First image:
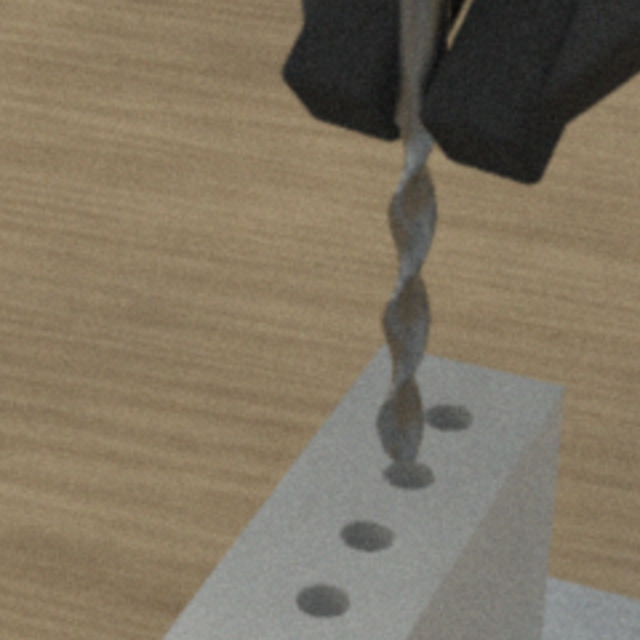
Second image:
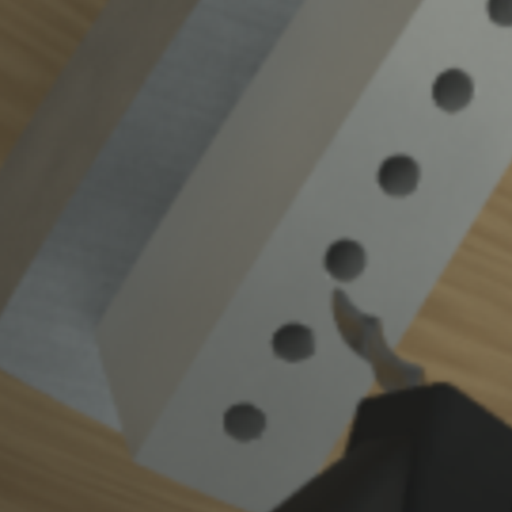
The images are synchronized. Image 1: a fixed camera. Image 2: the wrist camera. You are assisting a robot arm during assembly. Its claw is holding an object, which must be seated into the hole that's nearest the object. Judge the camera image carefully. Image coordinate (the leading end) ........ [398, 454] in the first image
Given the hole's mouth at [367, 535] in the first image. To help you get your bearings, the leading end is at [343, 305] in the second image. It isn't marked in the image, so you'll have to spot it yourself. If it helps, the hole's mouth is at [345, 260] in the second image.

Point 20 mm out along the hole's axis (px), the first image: [379, 320]
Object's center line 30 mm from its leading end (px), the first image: [418, 114]
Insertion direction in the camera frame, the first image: [0.01, 0.85, 0.52]
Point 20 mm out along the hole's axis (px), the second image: [428, 354]
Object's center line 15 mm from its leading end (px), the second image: [406, 383]
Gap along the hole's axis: 6.6 mm
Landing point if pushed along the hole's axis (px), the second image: [320, 276]
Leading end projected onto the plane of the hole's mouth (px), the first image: [394, 522]
